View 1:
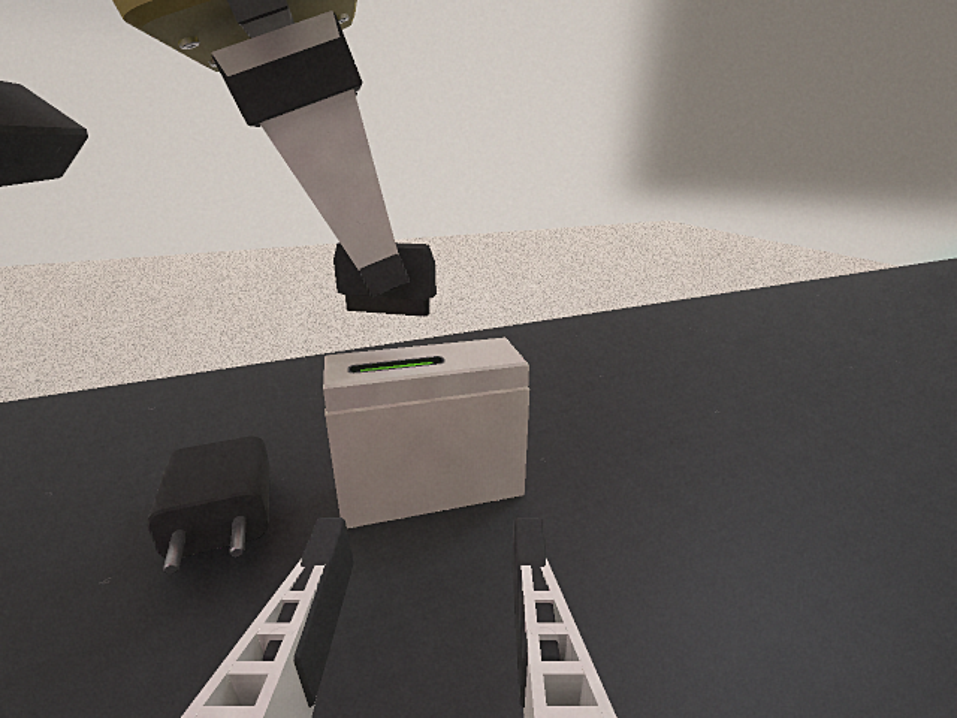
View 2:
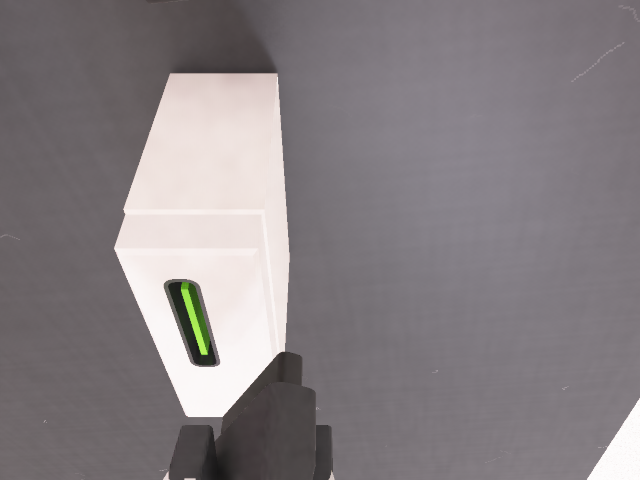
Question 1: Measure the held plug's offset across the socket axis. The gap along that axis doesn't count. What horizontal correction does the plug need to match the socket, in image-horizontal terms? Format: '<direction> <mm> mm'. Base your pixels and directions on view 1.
right 1.8 mm
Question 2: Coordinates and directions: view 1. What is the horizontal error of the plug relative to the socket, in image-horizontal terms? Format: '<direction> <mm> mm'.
left 1.8 mm
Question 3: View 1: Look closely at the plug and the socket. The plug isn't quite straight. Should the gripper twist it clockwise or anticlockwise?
anticlockwise
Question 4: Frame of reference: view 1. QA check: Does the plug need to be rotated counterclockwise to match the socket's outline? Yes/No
Yes
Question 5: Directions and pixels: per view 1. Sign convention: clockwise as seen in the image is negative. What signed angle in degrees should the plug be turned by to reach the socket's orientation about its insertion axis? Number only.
27.1
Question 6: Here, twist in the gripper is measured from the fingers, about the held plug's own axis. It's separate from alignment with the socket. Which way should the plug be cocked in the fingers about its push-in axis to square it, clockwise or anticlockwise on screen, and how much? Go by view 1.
anticlockwise, 27.1°
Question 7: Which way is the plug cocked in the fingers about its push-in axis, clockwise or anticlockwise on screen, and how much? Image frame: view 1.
clockwise, 27.1°
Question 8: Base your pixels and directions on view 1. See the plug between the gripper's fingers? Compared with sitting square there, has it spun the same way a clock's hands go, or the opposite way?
It has spun the same way as a clock's hands, by 27.1°.
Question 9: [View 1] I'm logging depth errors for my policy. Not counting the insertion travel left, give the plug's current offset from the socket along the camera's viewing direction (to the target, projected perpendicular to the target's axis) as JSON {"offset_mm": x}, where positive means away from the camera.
{"offset_mm": 15.4}
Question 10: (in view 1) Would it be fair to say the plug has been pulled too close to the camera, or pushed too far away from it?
pushed
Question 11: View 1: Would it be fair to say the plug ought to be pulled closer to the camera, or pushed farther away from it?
pulled
